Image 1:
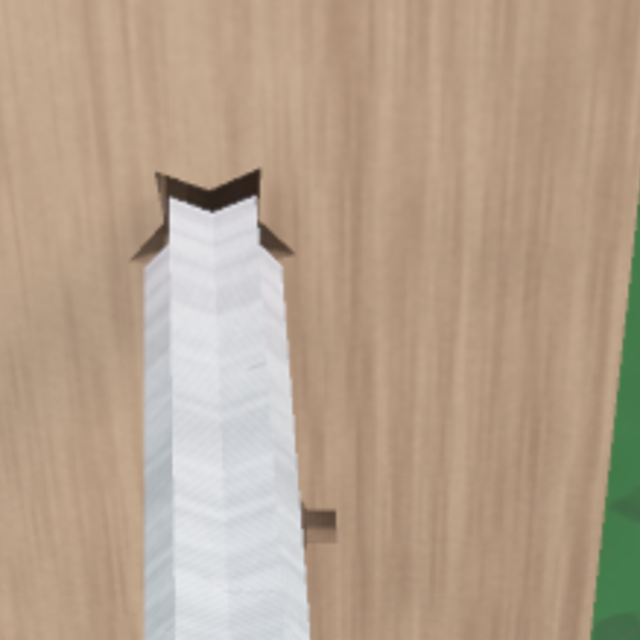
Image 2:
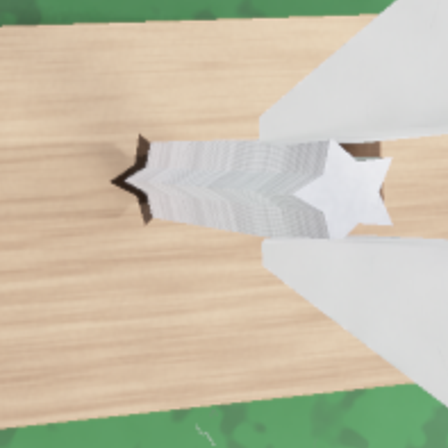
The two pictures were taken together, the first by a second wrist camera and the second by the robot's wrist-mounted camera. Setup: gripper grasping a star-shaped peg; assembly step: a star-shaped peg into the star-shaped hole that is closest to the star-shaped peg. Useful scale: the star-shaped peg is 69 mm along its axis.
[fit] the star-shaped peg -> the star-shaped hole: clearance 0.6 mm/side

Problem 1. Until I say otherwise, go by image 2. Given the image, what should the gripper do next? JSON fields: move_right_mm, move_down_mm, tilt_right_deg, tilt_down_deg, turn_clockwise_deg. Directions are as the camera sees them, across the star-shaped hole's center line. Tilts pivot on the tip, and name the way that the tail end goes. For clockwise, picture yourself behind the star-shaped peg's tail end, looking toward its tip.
{"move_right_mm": -0.3, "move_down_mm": -0.1, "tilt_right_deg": 2, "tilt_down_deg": -2, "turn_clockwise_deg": -2}
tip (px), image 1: (213, 247)
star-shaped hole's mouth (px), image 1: (211, 233)
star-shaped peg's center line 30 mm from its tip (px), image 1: (224, 533)
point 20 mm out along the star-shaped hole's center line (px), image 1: (208, 402)
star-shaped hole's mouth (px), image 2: (156, 178)
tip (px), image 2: (163, 179)
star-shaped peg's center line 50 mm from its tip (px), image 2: (282, 188)
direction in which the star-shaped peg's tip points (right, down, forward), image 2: [-0.29, -0.05, 0.96]
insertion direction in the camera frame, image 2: [-0.32, -0.02, 0.95]
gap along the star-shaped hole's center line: 2.3 mm
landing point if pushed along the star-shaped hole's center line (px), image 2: (159, 179)
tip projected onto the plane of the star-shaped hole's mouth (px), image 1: (213, 230)
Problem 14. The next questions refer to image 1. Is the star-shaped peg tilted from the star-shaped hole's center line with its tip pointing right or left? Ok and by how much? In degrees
left, 2°
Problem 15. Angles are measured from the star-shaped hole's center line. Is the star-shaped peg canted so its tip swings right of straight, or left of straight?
Left
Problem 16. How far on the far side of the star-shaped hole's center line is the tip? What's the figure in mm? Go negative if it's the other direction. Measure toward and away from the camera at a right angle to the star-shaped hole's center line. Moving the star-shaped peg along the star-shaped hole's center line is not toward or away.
-0.3
